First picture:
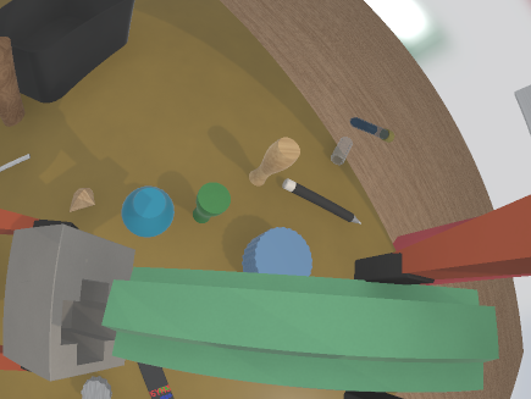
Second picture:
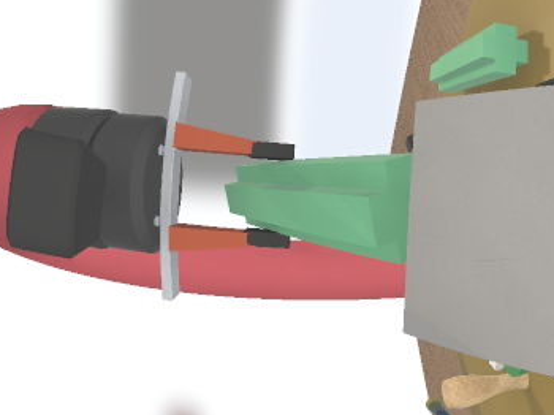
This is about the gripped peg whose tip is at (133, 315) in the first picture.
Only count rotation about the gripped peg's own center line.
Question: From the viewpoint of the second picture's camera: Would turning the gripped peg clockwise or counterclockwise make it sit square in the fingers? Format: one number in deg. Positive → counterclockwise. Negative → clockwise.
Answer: -16
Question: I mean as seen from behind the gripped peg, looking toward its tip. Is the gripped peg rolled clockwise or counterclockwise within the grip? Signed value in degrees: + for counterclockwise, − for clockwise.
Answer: -16
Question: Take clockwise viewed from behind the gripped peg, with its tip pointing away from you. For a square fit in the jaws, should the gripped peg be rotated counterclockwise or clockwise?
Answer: Counterclockwise
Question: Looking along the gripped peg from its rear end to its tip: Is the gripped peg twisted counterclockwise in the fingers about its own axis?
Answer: No
